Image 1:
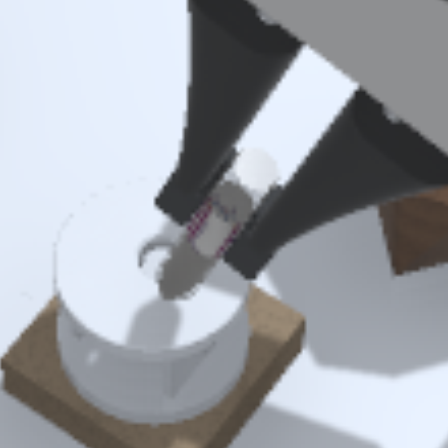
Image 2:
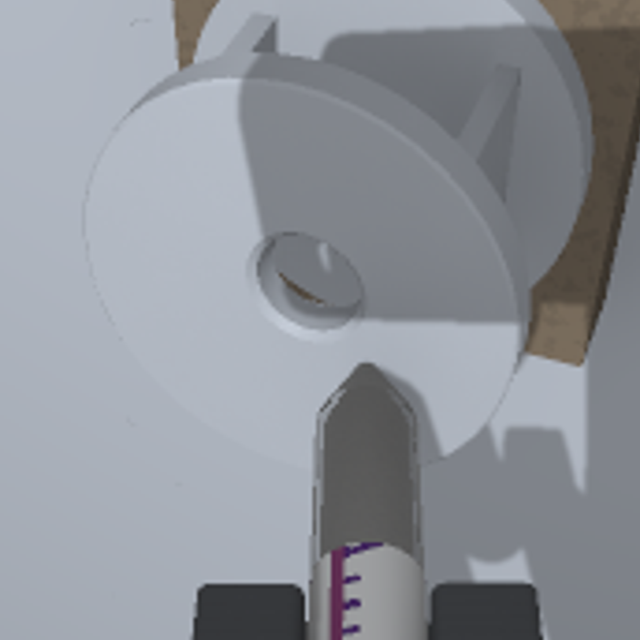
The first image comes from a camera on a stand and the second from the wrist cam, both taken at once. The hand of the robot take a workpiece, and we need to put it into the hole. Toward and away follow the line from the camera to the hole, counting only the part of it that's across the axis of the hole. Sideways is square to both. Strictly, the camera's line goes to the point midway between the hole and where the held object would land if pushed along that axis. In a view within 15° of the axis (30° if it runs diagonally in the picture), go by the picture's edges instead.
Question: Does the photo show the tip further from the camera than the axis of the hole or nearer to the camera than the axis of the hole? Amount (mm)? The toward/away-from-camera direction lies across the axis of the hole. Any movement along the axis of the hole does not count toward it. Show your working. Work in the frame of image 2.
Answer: Image 2: tip at [366, 372], hole at [305, 289]
Image 1: tip at [165, 295], hole at [161, 257]
Let g be the gap along the axis, d the offset away from image 2's camera, and s the offset to the right in image 2
s ≈ 10.6 mm
In image 2 it looks 4.3 mm out along the axis: 0.67 g + 0.74 d - 0.04 s = 4.3
In image 1 it looks -9.7 mm out along the axis: 0.55 g - 0.45 d - 0.7 s = -9.7
Solving: g = 0.6 mm, d = 5.8 mm
So: further, 5.8 mm
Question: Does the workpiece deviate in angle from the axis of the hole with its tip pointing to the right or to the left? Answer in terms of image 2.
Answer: left
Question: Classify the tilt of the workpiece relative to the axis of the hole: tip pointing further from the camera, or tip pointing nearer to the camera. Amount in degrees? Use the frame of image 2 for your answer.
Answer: further, 12 deg
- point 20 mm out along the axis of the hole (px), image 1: [161, 214]
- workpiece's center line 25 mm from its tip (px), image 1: [195, 253]
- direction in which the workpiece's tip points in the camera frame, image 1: [-0.27, 0.60, 0.76]
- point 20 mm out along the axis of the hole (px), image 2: [240, 403]
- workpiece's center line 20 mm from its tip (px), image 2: [367, 483]
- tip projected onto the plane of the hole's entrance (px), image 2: [368, 369]
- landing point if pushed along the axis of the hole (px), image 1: [165, 297]
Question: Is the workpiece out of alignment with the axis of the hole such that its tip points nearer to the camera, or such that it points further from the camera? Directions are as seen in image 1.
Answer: further
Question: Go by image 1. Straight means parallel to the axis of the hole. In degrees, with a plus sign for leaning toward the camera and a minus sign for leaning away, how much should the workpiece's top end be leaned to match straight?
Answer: -7°
